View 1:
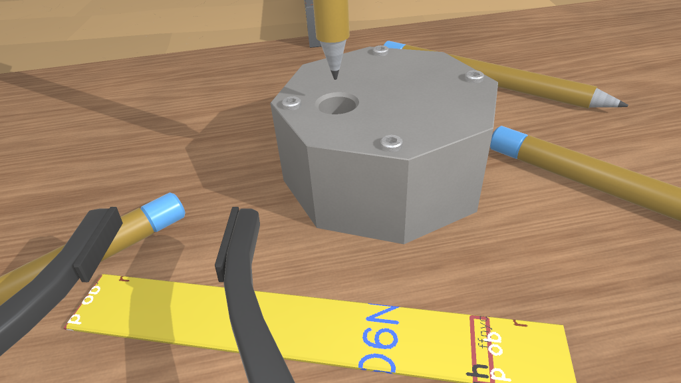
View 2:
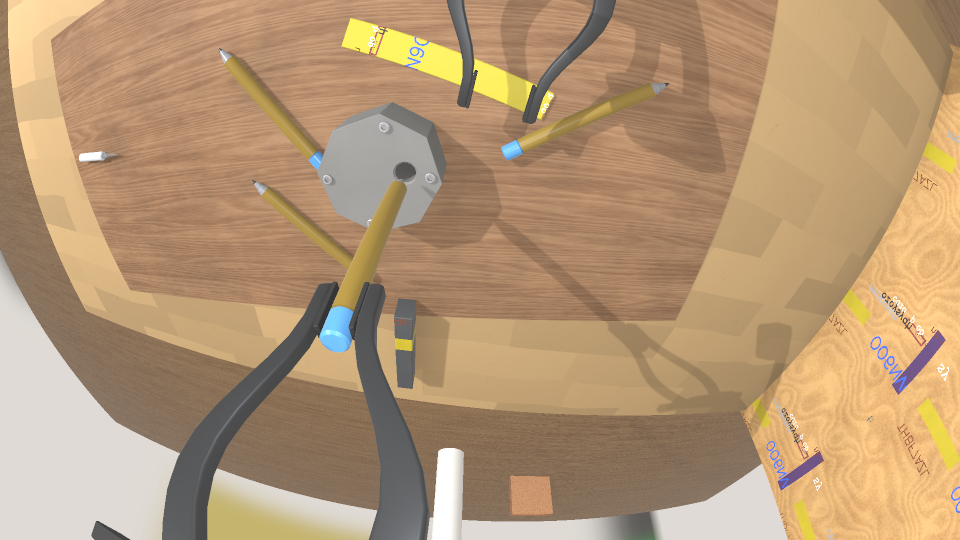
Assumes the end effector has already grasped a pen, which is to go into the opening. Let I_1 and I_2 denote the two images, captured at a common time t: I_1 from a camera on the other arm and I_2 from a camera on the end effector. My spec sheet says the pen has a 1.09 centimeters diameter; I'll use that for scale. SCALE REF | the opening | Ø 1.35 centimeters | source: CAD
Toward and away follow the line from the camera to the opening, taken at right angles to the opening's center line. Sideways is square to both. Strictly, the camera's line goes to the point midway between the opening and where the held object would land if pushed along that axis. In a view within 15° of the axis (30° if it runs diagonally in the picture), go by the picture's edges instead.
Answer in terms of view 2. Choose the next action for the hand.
It's lined up and straight, so push it straight in.
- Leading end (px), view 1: [335, 79]
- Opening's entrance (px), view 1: [336, 102]
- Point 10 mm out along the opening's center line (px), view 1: [335, 77]
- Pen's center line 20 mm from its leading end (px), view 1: [331, 20]
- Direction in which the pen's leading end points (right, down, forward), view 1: [0.05, 0.76, 0.64]
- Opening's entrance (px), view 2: [405, 173]
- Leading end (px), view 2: [402, 178]
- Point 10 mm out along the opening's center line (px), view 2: [402, 179]
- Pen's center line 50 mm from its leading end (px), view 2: [384, 219]
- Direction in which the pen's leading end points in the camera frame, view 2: [0.00, -0.61, 0.79]
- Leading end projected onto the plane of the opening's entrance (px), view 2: [405, 173]
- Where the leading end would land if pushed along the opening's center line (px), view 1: [337, 102]

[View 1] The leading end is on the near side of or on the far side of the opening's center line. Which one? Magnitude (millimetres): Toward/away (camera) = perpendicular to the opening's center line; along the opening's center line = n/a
0 mm

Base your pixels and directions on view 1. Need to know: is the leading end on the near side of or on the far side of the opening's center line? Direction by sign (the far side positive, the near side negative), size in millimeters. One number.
0
